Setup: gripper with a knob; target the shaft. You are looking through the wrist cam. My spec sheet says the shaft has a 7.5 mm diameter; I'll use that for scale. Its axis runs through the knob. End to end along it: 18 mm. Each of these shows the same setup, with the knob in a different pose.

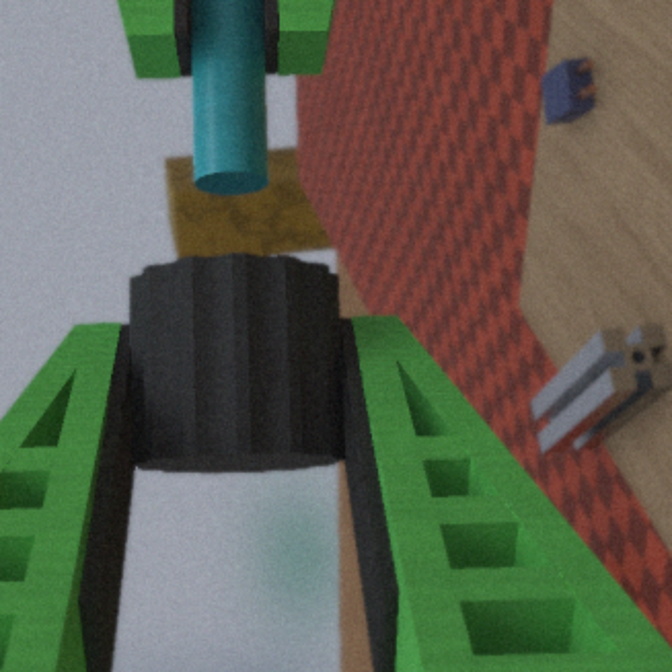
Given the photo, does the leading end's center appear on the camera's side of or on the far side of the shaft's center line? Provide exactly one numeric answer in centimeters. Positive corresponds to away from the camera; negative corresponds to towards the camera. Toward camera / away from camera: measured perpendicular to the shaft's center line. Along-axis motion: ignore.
0.00

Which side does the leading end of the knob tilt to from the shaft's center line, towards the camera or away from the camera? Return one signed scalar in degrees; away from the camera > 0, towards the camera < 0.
0
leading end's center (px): [234, 280]
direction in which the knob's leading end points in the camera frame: [-0.03, -0.99, 0.16]

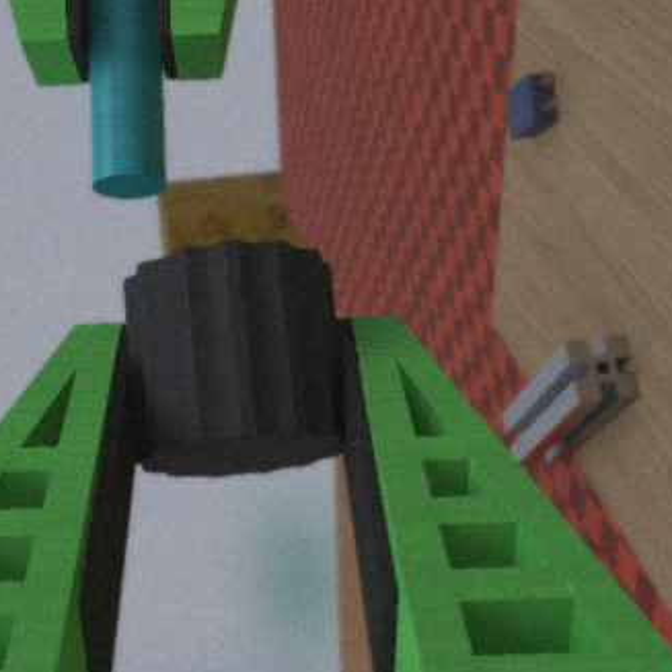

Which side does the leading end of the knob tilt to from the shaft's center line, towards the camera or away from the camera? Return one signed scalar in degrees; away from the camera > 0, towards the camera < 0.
+4
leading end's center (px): [227, 277]
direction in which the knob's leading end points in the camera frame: [-0.10, -0.96, 0.25]

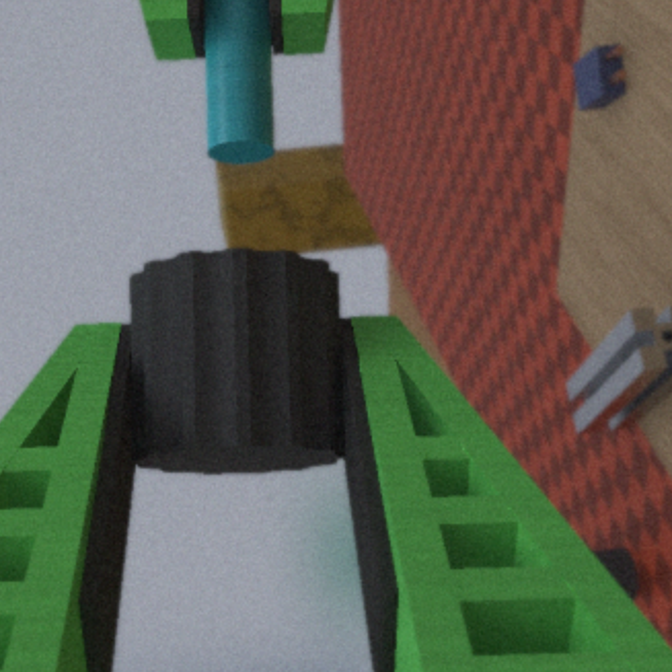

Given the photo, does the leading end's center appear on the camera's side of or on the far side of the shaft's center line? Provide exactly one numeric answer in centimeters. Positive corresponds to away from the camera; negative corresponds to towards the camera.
-1.19

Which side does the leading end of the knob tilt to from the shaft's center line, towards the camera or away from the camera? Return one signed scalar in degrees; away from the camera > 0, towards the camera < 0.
+2
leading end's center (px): [234, 278]
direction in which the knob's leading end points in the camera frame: [-0.03, -0.98, 0.20]

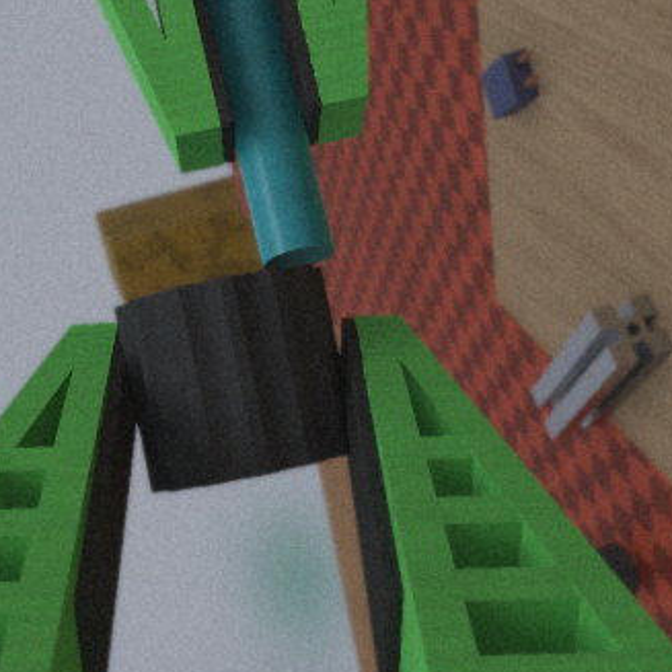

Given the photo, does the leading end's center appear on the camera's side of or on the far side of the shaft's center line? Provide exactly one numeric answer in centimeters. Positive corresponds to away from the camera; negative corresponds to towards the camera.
-0.43

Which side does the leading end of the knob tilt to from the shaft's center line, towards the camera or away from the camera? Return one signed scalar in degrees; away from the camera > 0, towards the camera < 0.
-10
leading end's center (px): [217, 288]
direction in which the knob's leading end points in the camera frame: [-0.20, -0.98, 0.01]

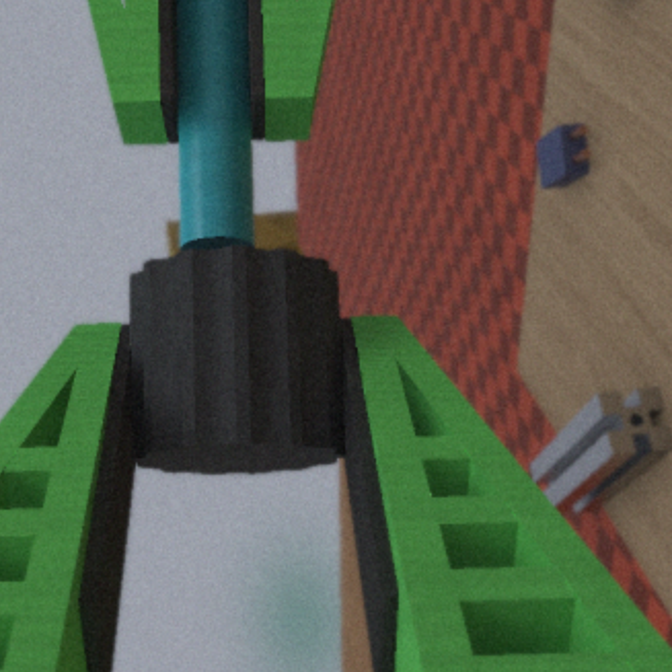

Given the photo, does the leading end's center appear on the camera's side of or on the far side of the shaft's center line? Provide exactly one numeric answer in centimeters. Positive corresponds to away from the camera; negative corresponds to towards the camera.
-0.01

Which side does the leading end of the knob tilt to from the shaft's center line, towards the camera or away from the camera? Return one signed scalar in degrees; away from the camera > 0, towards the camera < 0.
0
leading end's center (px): [234, 278]
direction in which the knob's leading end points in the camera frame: [-0.03, -0.98, 0.21]

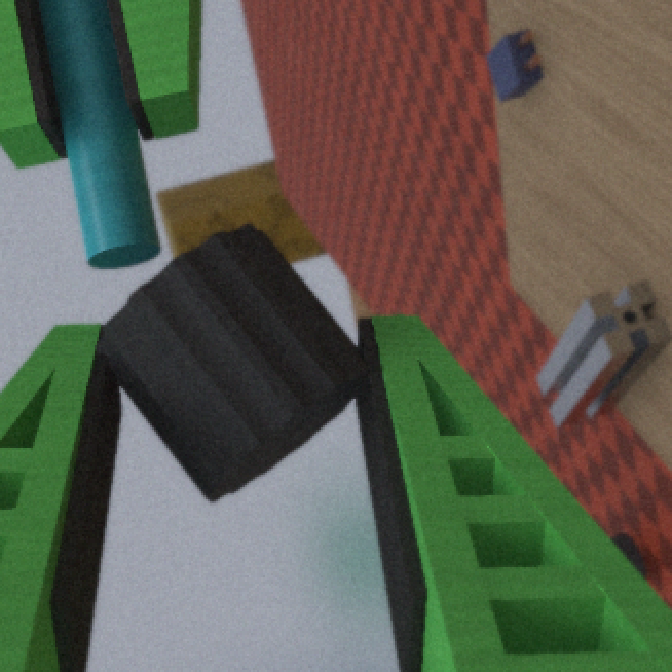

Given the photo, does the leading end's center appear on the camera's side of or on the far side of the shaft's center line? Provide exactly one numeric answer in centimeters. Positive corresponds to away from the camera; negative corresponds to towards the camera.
-0.05

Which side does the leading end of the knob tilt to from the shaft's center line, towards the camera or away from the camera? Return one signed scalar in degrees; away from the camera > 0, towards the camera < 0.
+4
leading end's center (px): [179, 293]
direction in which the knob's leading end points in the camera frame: [-0.61, -0.77, 0.19]

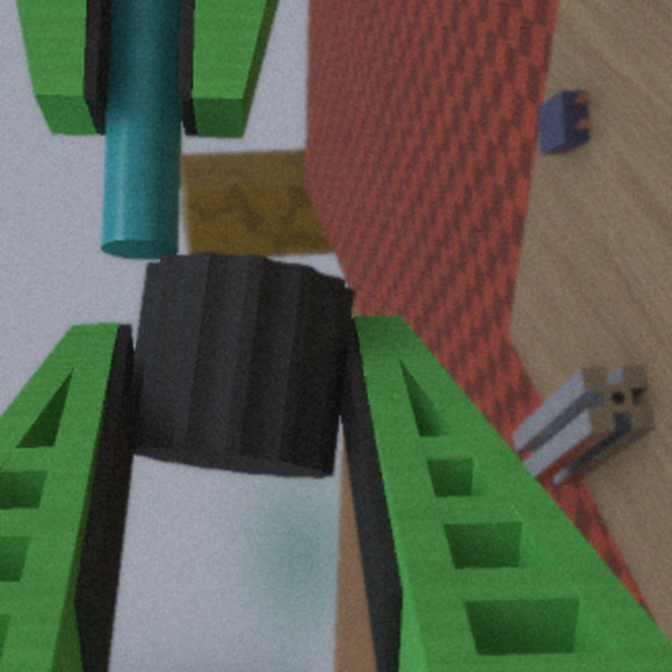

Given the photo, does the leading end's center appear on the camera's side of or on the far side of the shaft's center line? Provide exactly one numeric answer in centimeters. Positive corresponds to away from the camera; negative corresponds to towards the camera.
+0.23

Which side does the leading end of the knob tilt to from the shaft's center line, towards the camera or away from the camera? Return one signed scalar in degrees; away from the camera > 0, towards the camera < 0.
-1
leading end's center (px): [250, 280]
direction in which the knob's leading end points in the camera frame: [0.12, -0.98, 0.15]

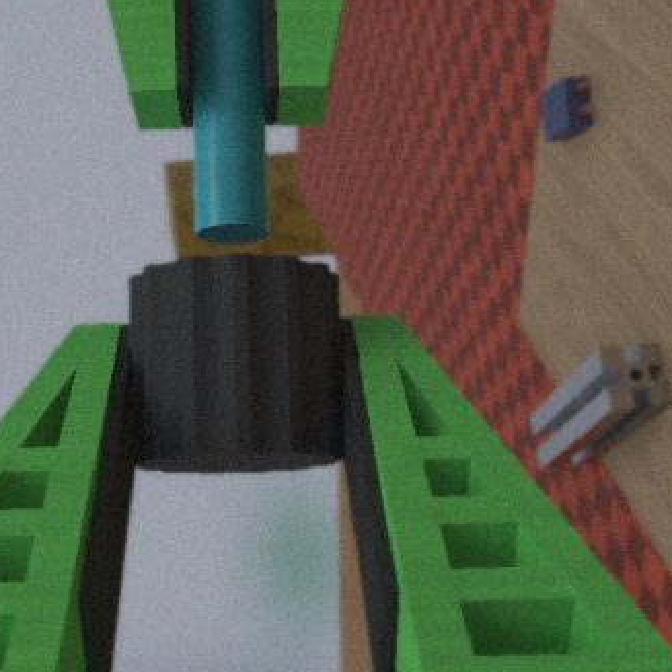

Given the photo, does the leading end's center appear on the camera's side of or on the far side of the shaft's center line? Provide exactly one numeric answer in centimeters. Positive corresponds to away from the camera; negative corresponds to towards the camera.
-0.29

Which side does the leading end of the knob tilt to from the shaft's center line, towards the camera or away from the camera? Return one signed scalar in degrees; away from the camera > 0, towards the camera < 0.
0
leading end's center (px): [234, 280]
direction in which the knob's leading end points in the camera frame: [-0.03, -0.99, 0.16]
